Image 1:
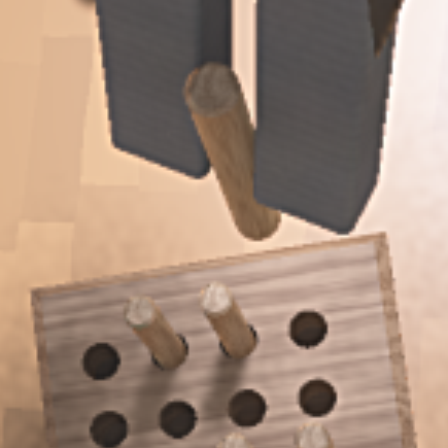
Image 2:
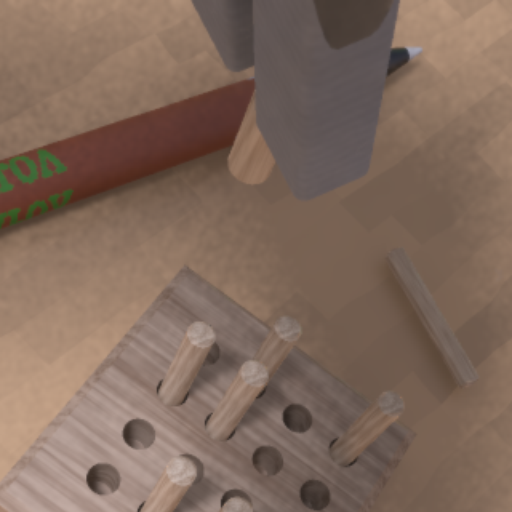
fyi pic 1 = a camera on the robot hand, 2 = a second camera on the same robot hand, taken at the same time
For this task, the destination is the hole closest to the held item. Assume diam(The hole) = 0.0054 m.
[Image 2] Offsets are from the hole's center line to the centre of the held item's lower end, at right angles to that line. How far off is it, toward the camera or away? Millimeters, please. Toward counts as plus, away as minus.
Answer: +1.2 mm
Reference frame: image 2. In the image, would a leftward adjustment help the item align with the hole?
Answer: No
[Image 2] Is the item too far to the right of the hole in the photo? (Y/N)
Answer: N
